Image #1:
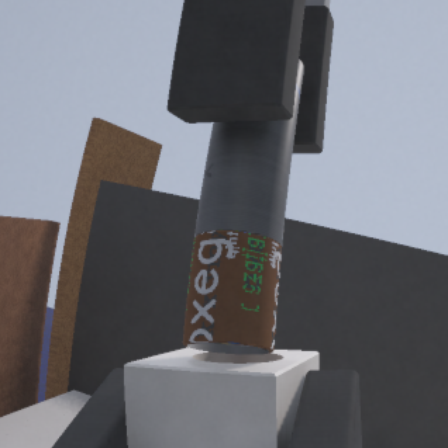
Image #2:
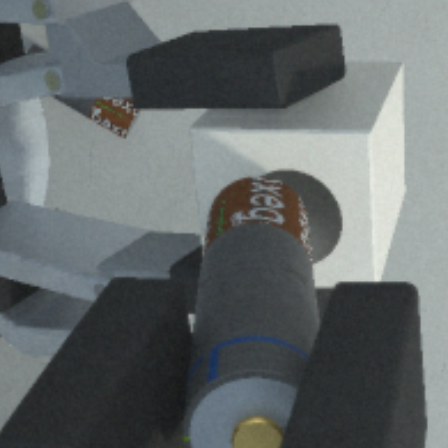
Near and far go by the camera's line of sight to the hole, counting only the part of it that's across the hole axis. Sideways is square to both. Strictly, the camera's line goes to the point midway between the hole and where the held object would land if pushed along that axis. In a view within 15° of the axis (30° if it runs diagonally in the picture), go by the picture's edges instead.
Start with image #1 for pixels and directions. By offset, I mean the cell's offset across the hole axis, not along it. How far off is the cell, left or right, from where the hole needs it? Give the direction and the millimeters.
2.0 mm left

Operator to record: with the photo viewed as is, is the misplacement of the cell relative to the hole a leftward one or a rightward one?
Leftward

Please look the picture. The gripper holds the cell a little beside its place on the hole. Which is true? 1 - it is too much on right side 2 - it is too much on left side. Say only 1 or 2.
2

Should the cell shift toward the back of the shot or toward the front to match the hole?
Toward the back

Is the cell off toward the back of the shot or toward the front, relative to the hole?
Toward the front

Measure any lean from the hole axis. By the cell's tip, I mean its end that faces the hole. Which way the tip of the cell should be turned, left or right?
It should be turned to the right.

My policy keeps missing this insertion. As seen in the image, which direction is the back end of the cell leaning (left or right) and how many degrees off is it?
Right, 4 degrees

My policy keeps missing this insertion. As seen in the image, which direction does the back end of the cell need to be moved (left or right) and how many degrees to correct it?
Left, 4 degrees

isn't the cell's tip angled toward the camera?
yes

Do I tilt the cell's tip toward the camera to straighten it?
No.

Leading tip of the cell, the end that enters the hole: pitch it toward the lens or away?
Away
